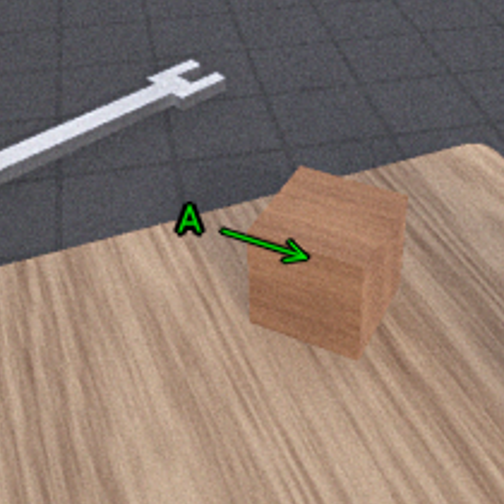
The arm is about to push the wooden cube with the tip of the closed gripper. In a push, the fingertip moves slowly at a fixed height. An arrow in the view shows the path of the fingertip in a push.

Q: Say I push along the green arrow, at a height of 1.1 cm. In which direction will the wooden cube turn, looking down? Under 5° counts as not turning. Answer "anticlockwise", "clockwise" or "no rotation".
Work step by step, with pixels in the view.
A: The push goes from (222, 230) to (305, 257).
In the view, it goes mostly right.
The center of mass is at (328, 259). Projected to the push's height, it's at (327, 283).
The push's line passes above the center of mass.
Pushing right, above the center of mass, turns it clockwise.
Answer: clockwise
